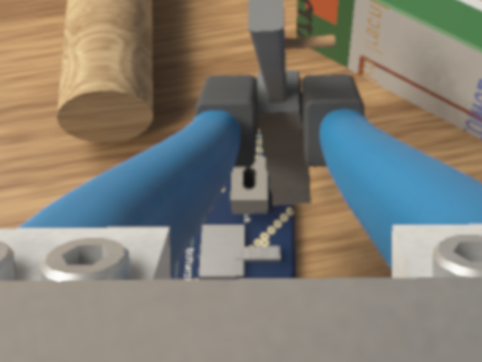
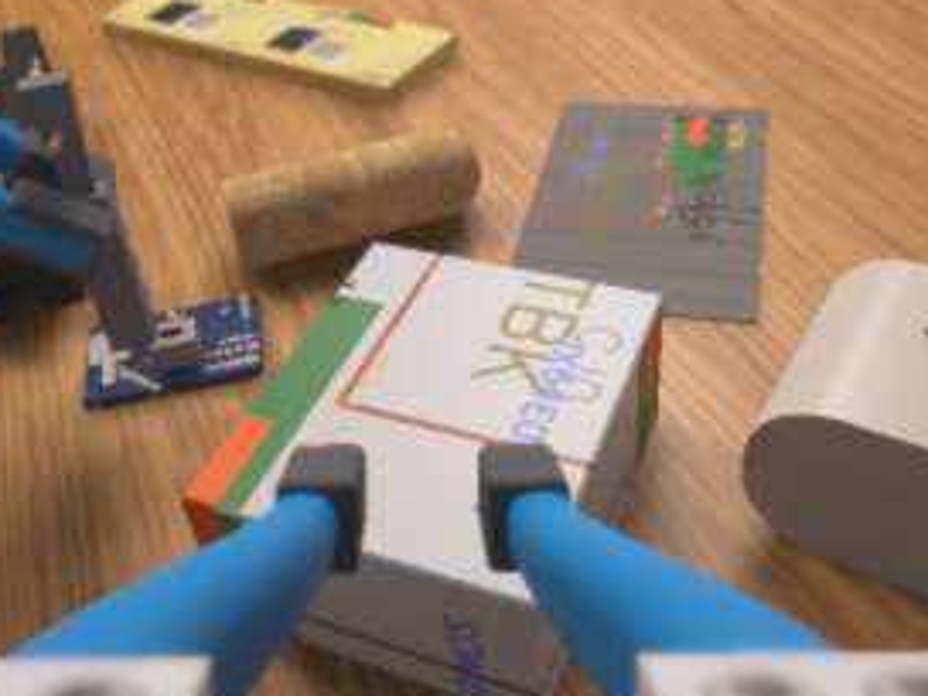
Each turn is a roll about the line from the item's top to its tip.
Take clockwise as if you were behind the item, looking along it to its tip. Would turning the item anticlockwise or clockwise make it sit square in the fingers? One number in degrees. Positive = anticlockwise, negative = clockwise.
0

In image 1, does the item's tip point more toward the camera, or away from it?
away
